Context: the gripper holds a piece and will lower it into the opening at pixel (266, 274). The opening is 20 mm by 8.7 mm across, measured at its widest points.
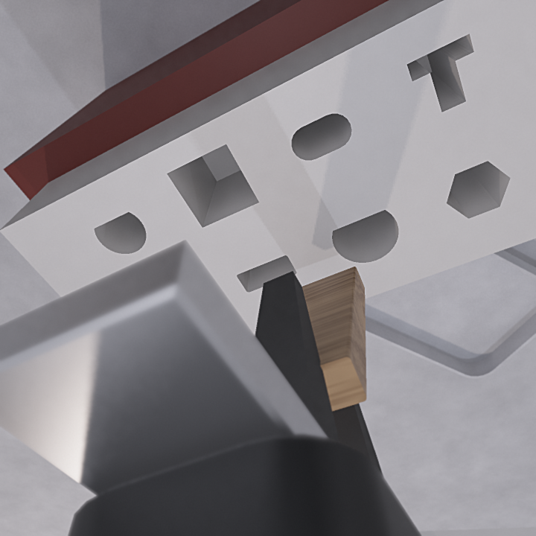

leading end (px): [332, 288]
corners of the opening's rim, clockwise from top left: [235, 275], [286, 254], [297, 273], [247, 292]
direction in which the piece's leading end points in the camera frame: [0.19, -0.20, 0.96]
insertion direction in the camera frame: [0.04, -0.56, 0.83]
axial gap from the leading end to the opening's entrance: 11 mm
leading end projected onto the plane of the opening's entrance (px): [330, 269]
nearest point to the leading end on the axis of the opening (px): [265, 292]
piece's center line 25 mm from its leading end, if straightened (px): [339, 340]

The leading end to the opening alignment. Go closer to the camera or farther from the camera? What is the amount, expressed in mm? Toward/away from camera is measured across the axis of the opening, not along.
1 mm farther

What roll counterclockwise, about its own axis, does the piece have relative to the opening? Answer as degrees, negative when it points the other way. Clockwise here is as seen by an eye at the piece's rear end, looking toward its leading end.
0

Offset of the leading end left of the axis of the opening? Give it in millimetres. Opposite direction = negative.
-22

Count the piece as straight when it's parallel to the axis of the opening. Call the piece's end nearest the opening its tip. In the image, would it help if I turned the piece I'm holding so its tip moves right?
No

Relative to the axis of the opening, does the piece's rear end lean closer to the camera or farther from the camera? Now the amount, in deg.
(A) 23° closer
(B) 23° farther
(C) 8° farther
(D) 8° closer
A

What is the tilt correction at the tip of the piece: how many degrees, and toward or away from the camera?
23° toward the camera
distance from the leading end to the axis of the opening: 22 mm
